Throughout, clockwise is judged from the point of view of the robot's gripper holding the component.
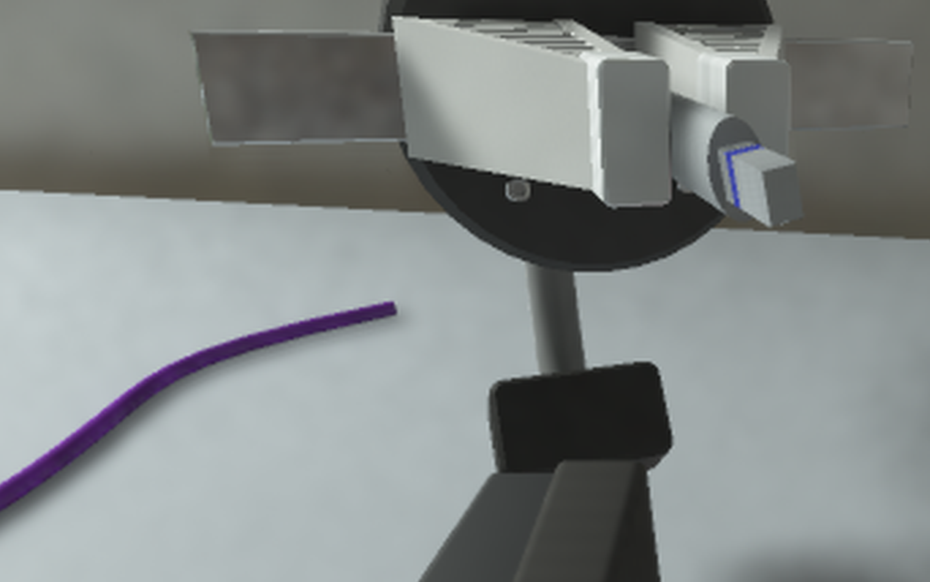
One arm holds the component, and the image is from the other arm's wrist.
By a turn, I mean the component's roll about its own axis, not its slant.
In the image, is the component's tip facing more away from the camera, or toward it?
Toward

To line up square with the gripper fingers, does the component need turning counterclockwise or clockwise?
Counterclockwise
